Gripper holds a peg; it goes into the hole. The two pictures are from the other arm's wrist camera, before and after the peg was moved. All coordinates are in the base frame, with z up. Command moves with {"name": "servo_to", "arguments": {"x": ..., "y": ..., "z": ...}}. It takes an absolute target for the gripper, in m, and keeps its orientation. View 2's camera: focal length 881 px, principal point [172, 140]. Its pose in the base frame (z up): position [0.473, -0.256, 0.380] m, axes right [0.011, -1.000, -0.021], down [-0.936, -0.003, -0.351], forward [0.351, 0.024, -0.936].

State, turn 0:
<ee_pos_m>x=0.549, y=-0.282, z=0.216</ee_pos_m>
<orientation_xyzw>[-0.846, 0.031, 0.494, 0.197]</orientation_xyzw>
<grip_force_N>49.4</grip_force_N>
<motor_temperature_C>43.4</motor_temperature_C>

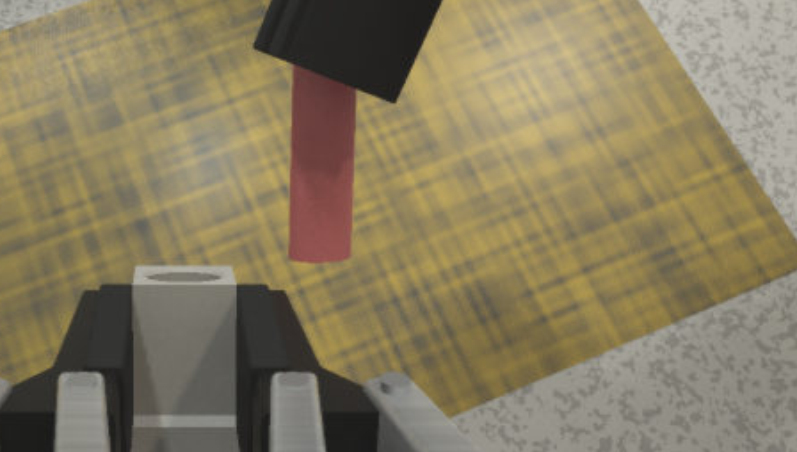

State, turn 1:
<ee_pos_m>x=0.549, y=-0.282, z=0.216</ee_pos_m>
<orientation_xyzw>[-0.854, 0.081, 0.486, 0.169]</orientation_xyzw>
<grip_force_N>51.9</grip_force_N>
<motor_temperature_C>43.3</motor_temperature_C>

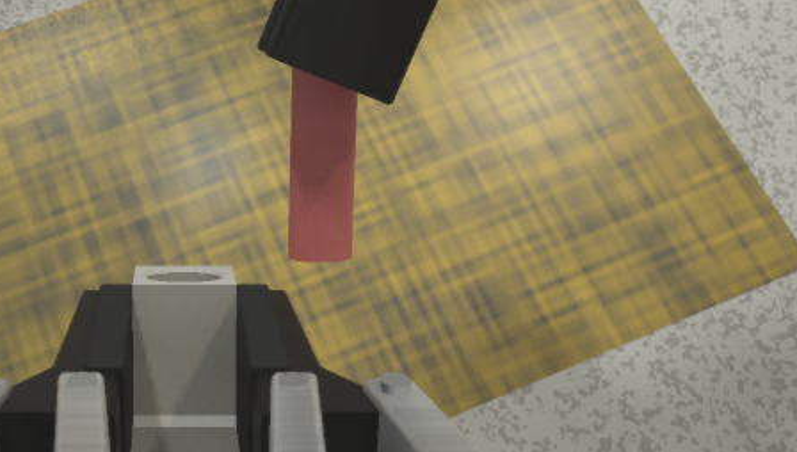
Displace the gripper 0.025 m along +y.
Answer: {"name": "servo_to", "arguments": {"x": 0.549, "y": -0.257, "z": 0.216}}
